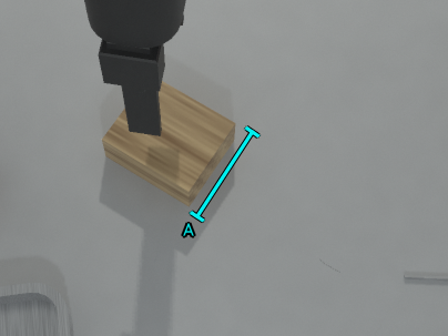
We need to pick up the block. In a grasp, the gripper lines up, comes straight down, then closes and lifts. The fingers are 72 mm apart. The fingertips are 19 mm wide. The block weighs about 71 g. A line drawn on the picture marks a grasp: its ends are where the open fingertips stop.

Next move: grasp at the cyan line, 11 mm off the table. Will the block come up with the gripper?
No
